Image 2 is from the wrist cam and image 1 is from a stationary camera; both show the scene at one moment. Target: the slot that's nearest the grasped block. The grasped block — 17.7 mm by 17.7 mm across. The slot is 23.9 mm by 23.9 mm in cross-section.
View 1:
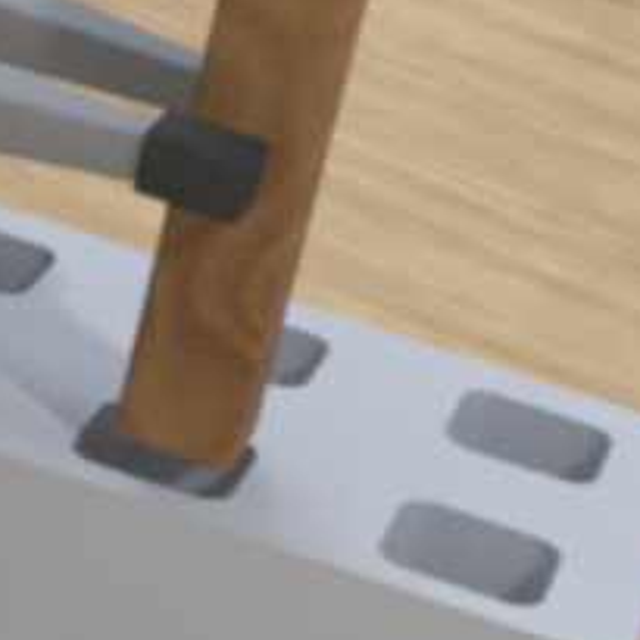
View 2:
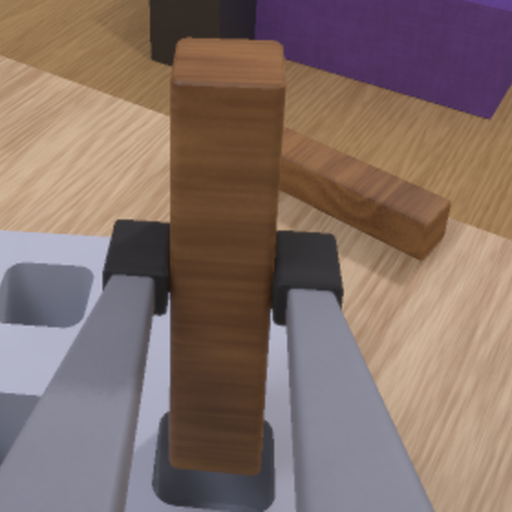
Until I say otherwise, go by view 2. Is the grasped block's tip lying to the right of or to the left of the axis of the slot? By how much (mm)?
0.2 mm right
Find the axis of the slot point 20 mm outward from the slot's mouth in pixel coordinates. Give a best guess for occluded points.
[216, 383]
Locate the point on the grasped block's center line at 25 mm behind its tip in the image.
[219, 341]
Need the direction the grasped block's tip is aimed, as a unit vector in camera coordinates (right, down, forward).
[0.02, 0.90, 0.43]
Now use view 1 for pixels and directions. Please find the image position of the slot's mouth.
[165, 449]
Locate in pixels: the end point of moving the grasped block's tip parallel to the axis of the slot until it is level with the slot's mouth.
[178, 454]
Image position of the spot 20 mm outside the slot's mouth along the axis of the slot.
[197, 322]
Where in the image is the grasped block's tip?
[184, 432]
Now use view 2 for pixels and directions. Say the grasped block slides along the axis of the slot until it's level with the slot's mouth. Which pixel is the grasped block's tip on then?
[215, 449]
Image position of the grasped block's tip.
[216, 436]
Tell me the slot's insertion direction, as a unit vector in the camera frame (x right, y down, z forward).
[0.02, 0.90, 0.43]
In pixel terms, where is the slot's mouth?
[214, 457]
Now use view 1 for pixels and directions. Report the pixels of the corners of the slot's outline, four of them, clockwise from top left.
[110, 393], [265, 445], [223, 507], [62, 452]
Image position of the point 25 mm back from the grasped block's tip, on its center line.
[224, 273]
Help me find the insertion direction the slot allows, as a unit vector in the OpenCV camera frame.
[-0.21, 0.92, 0.33]
